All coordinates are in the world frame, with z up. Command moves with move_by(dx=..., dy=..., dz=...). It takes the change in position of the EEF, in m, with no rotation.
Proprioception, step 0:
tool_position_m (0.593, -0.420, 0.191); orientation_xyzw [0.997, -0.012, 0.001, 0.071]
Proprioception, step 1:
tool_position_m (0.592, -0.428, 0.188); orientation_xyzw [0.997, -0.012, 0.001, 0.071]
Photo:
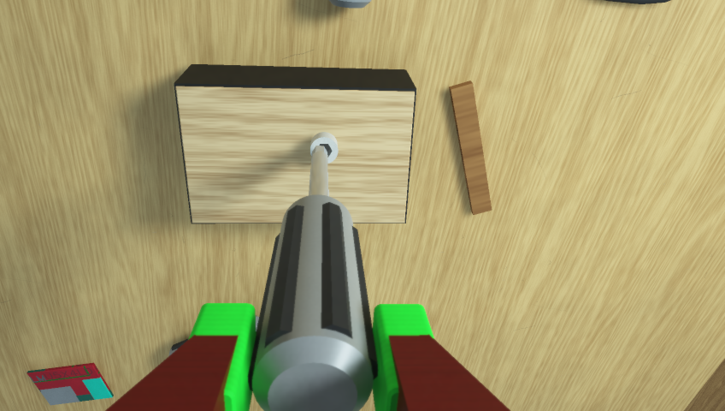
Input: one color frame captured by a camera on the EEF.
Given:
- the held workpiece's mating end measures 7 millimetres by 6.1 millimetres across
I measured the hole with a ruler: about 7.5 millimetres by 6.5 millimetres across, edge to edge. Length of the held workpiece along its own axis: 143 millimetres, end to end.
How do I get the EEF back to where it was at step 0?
move_by(dx=0.001, dy=0.008, dz=0.003)
